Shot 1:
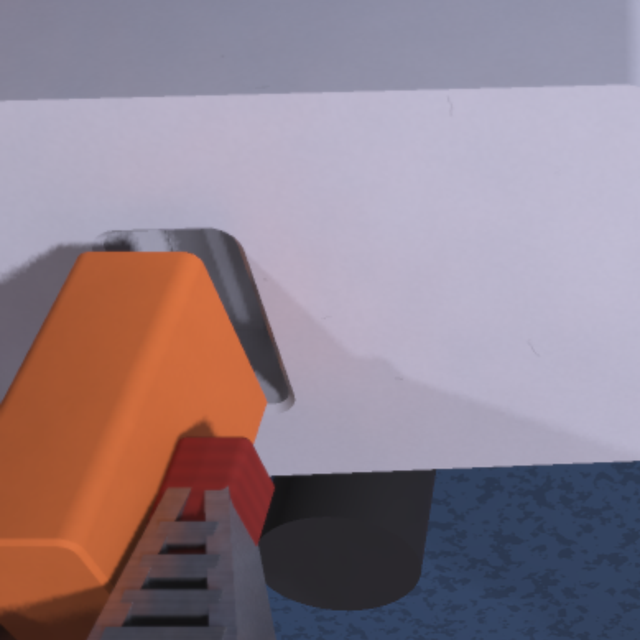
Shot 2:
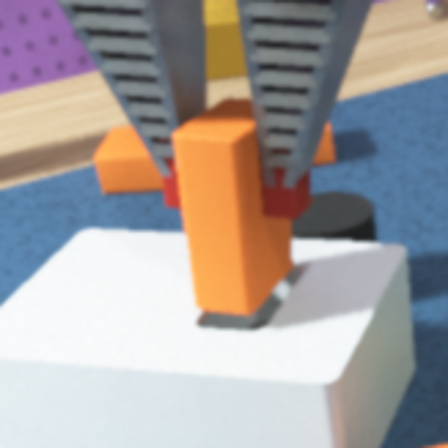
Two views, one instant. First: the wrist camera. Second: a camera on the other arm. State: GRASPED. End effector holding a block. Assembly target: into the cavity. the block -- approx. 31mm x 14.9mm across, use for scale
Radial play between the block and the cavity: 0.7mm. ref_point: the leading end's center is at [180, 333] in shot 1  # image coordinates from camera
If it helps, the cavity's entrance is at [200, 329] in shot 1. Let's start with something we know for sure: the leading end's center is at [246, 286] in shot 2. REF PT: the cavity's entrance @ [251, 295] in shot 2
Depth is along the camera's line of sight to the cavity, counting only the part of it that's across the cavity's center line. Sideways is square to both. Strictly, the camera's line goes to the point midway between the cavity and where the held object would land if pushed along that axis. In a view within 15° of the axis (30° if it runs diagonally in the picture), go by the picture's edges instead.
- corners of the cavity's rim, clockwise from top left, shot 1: [94, 237], [229, 233], [291, 408], [174, 413]
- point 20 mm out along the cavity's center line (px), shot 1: [154, 447]
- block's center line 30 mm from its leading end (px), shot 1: [93, 543]
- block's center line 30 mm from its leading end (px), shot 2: [234, 158]
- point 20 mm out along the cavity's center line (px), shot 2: [236, 216]
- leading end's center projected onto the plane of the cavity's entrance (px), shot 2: [248, 301]
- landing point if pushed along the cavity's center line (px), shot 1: [188, 312]

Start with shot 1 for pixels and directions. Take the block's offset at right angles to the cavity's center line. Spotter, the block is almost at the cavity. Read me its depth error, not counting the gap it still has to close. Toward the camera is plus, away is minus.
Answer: +2.5 mm

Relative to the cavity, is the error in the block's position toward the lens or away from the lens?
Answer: Toward the lens

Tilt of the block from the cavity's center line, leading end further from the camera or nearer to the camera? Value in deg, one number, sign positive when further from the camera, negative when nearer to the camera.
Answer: -6

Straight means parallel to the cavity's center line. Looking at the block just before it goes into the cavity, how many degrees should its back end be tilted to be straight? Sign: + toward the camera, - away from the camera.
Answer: +6°

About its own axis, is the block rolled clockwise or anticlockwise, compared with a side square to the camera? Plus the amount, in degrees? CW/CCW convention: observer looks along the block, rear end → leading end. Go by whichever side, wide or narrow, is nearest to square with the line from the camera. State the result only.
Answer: anticlockwise, 31 degrees

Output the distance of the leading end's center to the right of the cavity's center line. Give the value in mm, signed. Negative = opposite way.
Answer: -2.1

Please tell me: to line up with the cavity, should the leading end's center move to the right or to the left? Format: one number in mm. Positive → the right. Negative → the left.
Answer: +2.1
